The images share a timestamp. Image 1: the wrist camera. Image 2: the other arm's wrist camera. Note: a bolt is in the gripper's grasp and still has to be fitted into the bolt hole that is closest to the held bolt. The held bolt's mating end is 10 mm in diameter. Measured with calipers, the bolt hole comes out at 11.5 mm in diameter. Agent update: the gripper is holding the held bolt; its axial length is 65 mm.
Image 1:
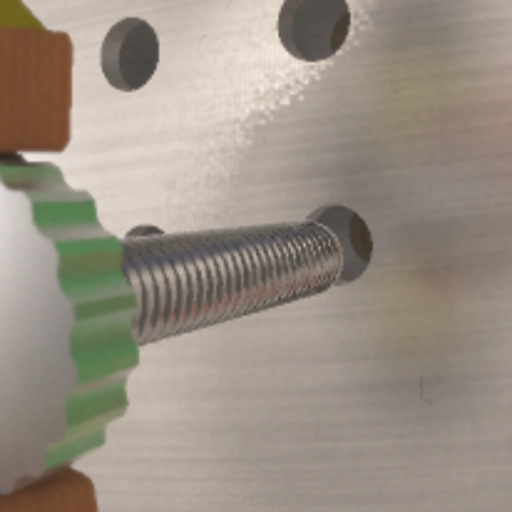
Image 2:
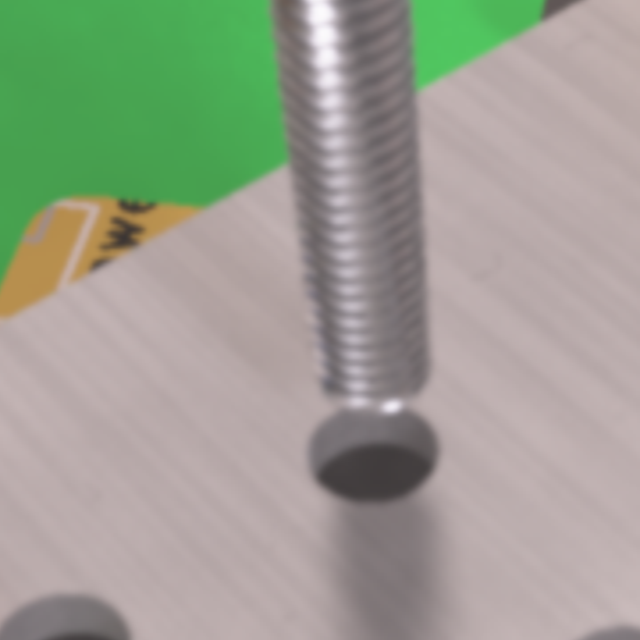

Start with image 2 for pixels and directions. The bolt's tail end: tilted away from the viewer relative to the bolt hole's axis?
no
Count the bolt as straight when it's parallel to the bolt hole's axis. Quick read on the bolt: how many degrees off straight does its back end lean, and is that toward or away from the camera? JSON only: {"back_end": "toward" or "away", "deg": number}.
{"back_end": "toward", "deg": 2}
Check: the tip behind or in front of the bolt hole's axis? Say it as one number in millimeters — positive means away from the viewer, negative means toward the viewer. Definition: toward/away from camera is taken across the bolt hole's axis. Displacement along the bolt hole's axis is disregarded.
0.5
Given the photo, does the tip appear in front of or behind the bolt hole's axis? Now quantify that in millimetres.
0.5 mm behind
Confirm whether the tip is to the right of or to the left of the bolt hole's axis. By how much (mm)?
0.5 mm right
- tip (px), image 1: (310, 257)
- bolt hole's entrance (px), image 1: (334, 245)
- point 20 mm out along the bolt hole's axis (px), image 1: (277, 260)
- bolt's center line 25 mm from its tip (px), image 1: (217, 275)
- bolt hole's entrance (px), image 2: (373, 451)
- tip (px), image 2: (373, 371)
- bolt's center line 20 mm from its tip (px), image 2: (357, 198)
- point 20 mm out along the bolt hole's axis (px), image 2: (359, 285)
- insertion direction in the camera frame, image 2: [0.02, 0.65, 0.76]
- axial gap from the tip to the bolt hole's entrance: 9.5 mm
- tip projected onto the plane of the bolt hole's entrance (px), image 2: (379, 447)
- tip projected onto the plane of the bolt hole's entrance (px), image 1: (335, 250)
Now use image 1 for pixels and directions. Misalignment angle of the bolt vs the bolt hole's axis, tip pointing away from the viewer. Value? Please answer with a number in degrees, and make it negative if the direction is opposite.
-2
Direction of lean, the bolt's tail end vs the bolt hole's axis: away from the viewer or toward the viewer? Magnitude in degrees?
2° away
